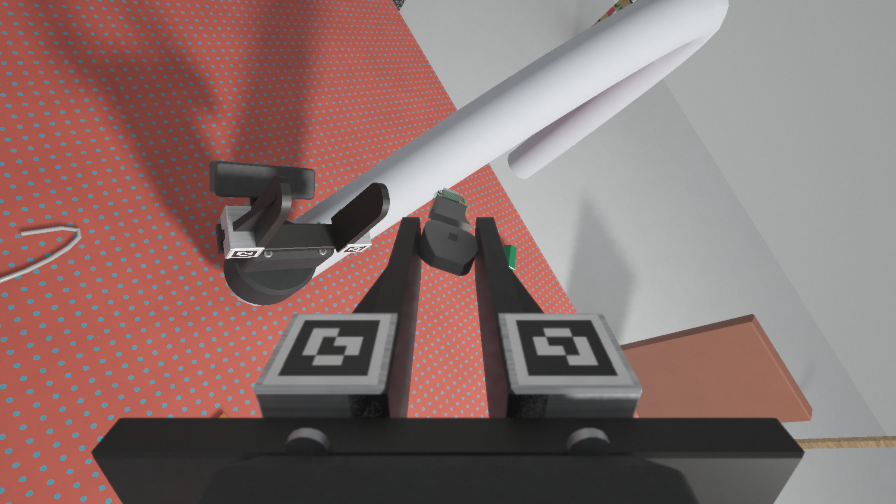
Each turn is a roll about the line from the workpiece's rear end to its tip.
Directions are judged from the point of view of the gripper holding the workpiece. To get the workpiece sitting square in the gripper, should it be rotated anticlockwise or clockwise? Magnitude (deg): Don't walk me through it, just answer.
Anticlockwise, 19°
